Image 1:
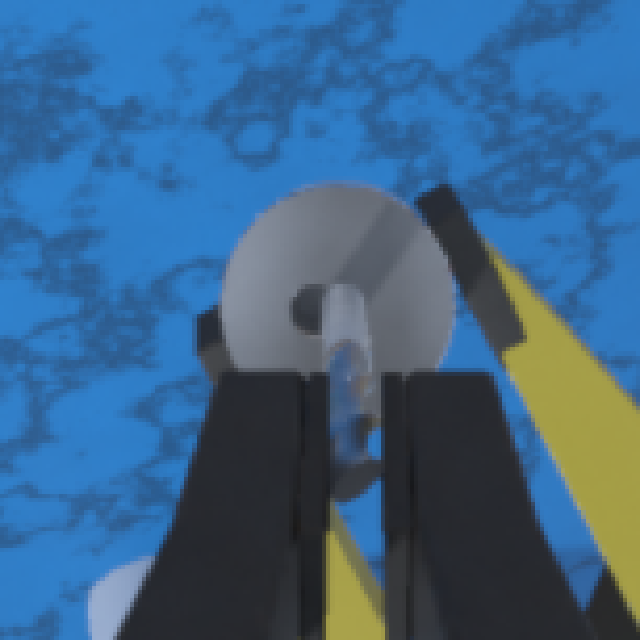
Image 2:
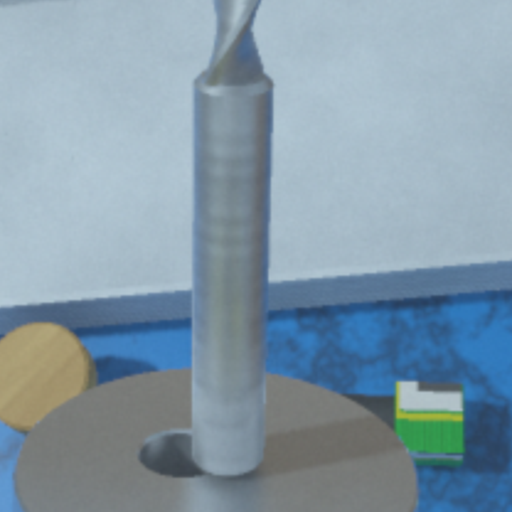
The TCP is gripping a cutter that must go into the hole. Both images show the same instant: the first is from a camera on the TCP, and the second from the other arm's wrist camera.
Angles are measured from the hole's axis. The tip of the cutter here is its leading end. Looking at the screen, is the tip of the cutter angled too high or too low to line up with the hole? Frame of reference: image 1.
Too high

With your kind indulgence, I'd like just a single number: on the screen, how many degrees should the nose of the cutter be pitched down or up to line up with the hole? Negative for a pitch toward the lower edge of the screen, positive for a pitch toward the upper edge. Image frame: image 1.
-6°

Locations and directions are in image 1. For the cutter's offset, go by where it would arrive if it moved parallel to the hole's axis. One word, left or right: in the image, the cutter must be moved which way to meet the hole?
left

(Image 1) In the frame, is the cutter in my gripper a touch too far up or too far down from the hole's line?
up

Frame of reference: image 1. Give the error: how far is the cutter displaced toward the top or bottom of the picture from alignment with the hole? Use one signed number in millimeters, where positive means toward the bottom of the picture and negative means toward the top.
-0.8 mm

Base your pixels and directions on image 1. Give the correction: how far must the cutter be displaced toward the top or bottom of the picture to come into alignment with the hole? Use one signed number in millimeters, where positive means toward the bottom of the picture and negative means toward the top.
+0.8 mm
